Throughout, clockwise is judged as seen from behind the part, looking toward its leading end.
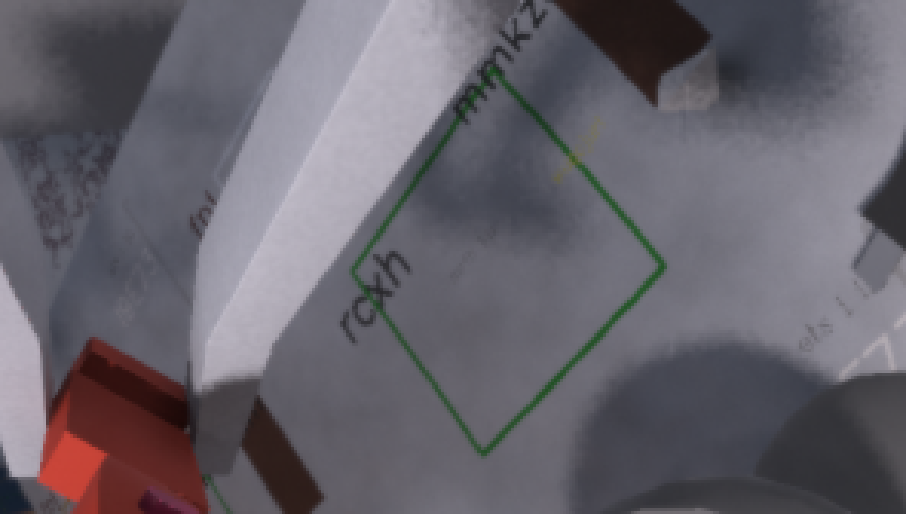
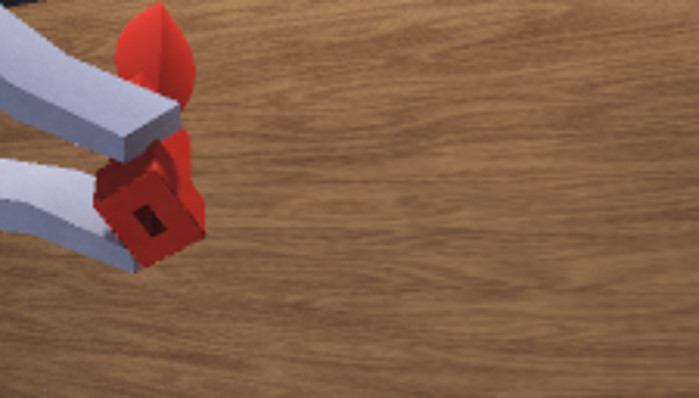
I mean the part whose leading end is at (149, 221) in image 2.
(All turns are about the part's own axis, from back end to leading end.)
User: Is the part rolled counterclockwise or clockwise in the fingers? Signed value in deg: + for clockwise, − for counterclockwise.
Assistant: 30
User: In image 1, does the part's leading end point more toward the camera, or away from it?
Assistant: Away
